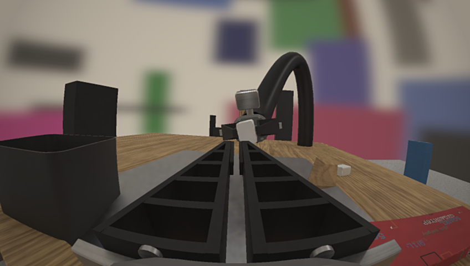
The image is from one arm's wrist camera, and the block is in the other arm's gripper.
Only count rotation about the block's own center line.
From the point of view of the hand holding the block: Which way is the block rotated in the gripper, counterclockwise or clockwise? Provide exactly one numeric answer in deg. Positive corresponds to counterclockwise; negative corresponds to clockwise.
-6
